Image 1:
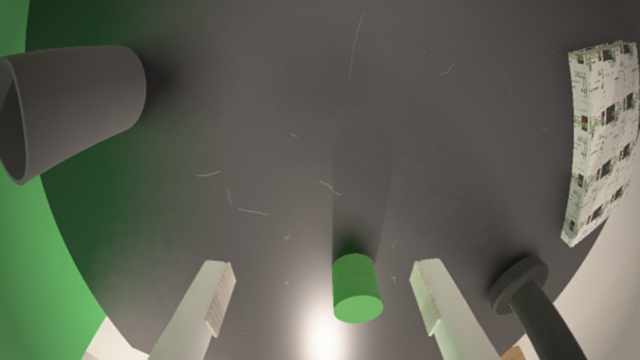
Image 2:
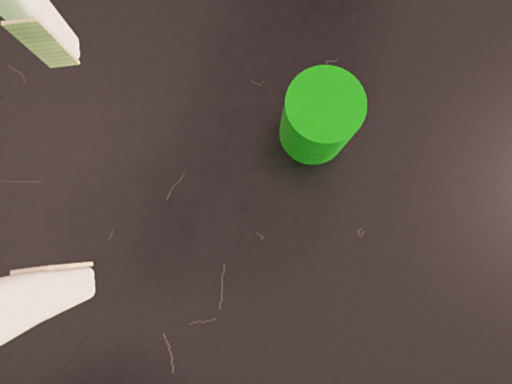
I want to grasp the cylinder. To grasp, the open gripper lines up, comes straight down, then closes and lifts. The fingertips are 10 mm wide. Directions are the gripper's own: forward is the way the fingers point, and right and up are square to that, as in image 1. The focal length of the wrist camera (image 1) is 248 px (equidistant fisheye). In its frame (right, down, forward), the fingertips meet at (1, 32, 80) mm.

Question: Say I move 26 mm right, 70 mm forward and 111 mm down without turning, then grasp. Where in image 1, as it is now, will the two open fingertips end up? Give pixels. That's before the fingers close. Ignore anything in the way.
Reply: (316, 303) and (390, 300)

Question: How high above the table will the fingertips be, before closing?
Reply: 23 mm

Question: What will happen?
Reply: It slips out as the fingers close.

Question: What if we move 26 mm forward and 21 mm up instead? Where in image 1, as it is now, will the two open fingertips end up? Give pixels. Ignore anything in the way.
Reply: (241, 187) and (402, 185)

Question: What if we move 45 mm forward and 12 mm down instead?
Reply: (262, 227) and (382, 226)

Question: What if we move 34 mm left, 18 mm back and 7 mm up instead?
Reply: (126, 280) and (312, 305)
